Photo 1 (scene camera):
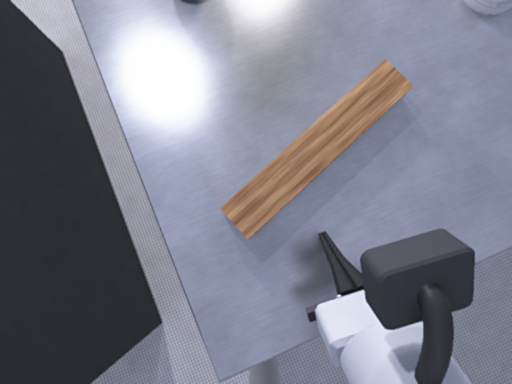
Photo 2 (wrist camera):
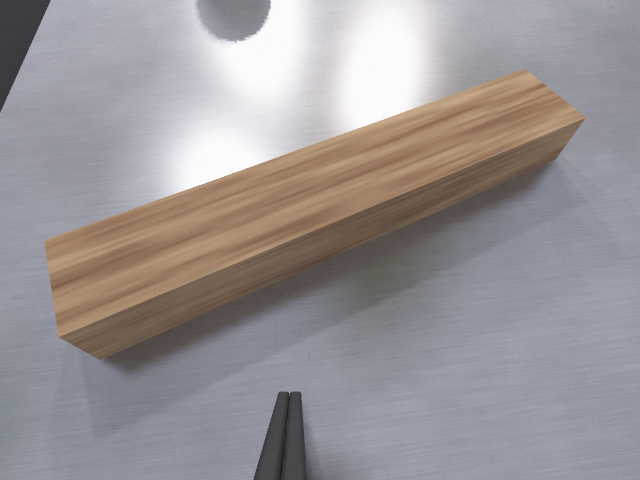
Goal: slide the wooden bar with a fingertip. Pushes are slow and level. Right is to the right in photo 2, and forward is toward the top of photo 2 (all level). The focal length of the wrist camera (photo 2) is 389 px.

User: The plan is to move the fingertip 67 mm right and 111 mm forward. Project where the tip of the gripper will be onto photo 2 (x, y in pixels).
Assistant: [431, 169]

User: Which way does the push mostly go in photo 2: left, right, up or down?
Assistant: up

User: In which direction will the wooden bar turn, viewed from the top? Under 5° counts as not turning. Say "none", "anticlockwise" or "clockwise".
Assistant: anticlockwise

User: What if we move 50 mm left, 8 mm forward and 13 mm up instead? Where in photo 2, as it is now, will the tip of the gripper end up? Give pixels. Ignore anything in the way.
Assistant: [139, 372]

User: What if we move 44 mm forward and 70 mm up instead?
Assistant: [280, 178]

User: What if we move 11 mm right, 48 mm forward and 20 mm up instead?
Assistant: [322, 257]
